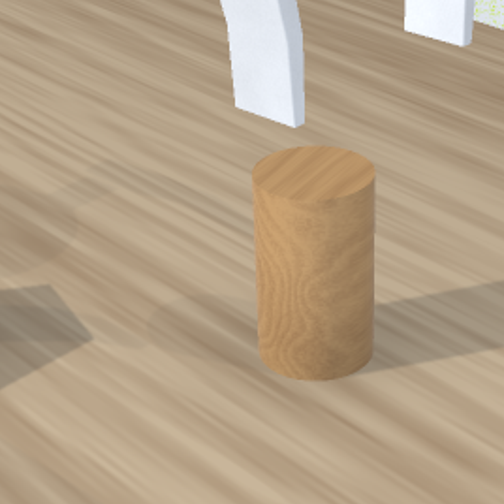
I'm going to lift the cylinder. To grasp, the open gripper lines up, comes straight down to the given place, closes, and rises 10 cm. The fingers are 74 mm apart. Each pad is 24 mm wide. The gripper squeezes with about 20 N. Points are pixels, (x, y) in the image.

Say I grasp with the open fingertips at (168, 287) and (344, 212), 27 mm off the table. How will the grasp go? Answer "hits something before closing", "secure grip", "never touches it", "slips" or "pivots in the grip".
slips
